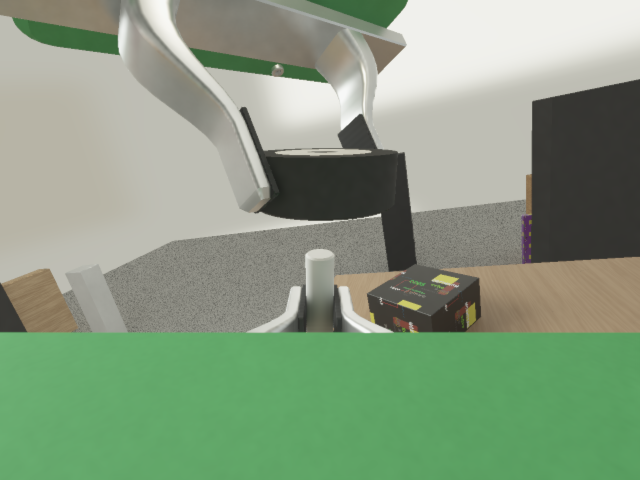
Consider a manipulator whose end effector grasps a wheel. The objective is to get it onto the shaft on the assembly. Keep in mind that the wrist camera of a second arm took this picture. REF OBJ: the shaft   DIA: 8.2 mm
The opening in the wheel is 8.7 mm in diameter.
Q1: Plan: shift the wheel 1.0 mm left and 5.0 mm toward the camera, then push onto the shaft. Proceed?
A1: Yes. It's already straight, so go ahead.
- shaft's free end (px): [319, 253]
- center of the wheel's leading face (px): [323, 203]
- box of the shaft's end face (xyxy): [307, 249, 332, 258]
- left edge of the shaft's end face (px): [307, 253]
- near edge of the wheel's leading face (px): [324, 221]
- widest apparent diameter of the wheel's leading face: 141 px
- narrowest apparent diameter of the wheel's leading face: 31 px
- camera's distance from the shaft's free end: 8.8 cm
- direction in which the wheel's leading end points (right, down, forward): [0.01, 0.94, 0.33]
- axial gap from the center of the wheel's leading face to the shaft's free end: 13.4 mm
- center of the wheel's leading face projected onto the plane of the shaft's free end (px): [323, 247]
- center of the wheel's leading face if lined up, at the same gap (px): [319, 207]
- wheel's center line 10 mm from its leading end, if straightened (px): [323, 167]
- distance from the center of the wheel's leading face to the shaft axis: 5.1 mm
